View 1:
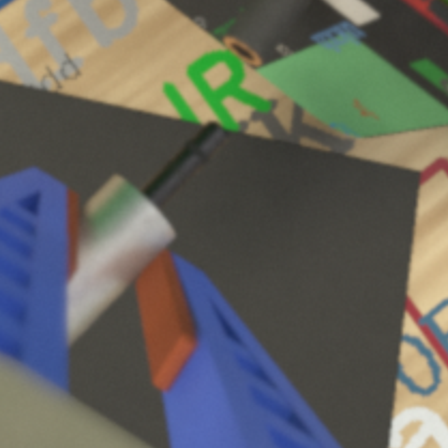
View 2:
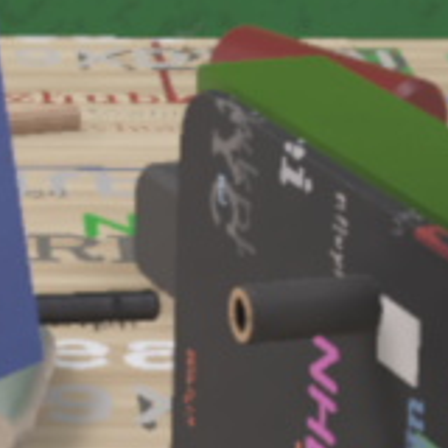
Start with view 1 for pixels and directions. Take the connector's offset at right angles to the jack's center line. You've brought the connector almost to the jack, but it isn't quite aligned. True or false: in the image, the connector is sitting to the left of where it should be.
False

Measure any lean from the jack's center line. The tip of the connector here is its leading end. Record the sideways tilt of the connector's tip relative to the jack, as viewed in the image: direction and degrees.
Right, 8°

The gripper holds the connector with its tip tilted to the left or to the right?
The tip is tilted to the right.

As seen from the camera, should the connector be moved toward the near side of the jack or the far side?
far

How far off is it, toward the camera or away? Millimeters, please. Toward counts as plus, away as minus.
+2 mm

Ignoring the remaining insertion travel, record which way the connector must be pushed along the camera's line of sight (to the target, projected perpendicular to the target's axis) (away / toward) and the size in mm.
Away, 2 mm
